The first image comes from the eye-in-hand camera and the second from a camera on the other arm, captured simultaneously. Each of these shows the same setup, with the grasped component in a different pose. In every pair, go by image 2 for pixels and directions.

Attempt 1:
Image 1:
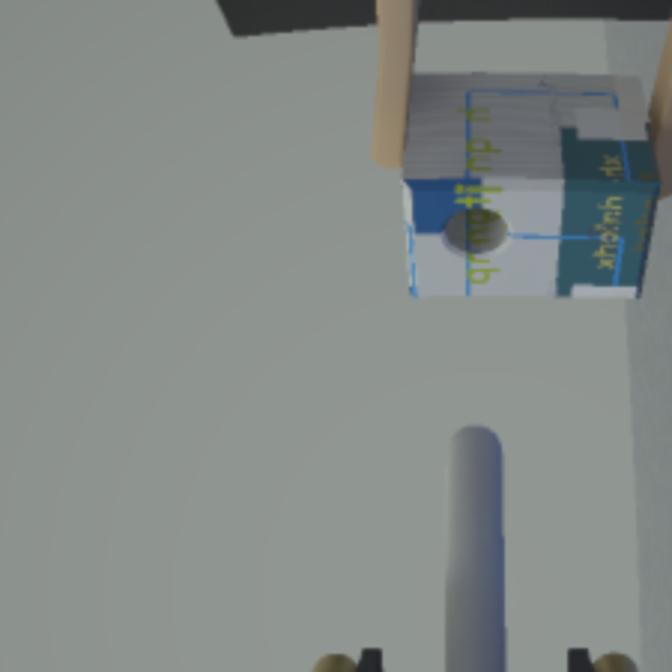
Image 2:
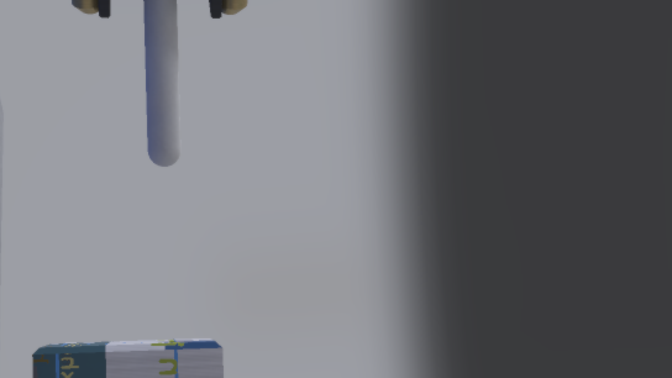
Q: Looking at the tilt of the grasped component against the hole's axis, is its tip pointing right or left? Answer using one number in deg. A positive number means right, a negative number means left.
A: 0
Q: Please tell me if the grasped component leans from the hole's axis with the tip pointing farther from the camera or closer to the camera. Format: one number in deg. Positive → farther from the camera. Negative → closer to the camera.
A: 0

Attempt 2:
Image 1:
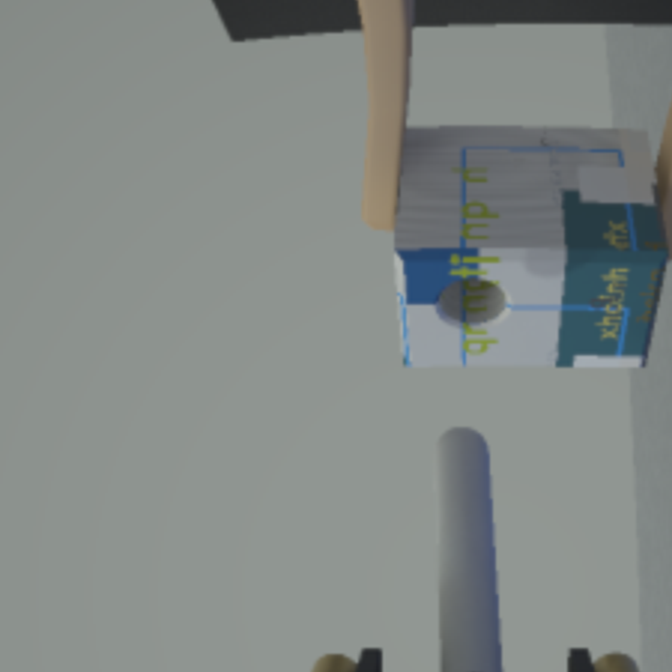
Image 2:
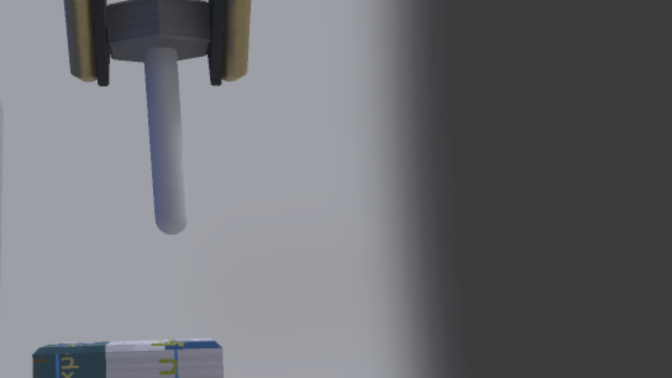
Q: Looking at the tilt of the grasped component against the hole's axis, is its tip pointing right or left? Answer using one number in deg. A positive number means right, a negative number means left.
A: 2
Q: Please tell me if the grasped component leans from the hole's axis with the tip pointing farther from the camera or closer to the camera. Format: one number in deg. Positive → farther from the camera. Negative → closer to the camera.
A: 1

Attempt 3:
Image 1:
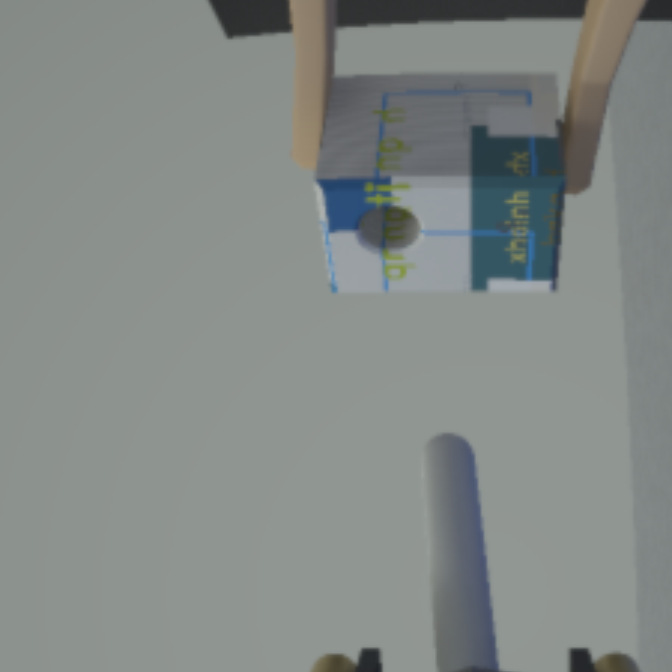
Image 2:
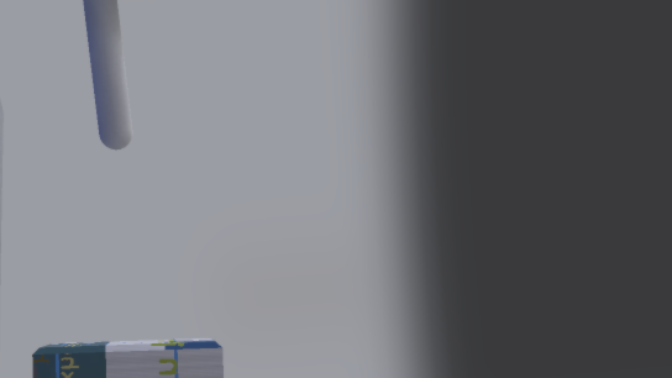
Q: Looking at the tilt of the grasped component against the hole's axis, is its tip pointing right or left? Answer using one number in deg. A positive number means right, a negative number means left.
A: 5
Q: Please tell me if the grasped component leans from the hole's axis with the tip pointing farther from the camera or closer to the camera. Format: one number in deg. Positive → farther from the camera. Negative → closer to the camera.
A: 4
